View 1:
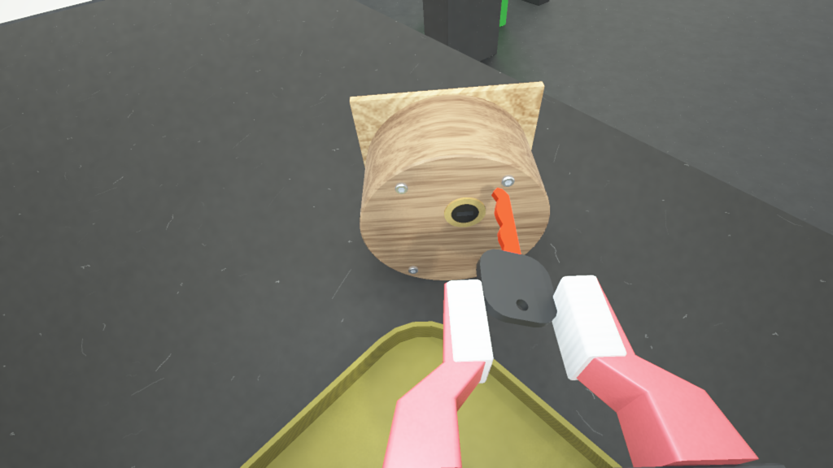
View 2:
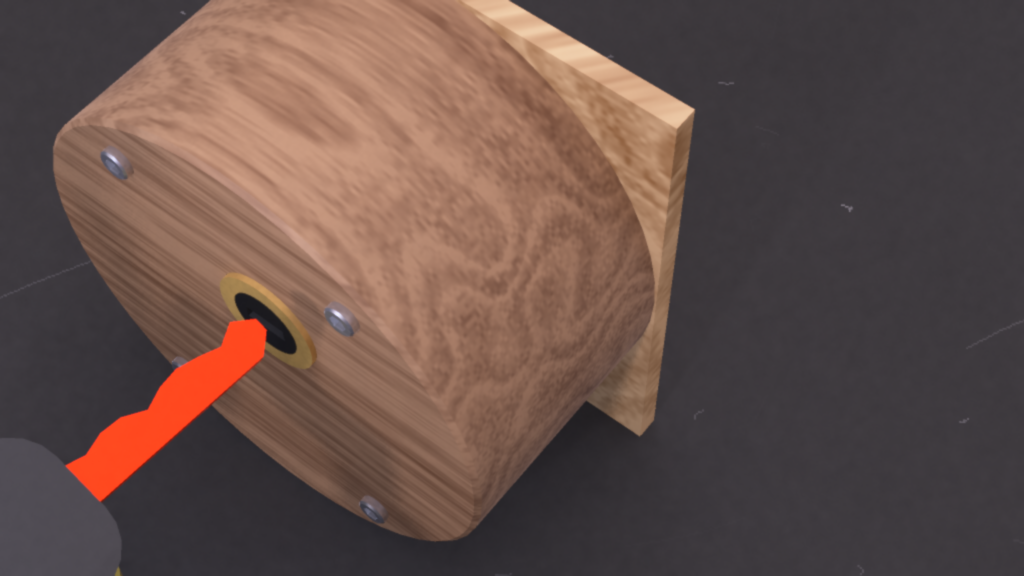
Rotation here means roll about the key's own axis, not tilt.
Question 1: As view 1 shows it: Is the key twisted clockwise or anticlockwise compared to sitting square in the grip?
Clockwise
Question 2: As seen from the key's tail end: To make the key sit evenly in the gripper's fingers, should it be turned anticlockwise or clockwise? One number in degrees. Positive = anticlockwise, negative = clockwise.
19
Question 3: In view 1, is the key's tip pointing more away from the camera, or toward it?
Away
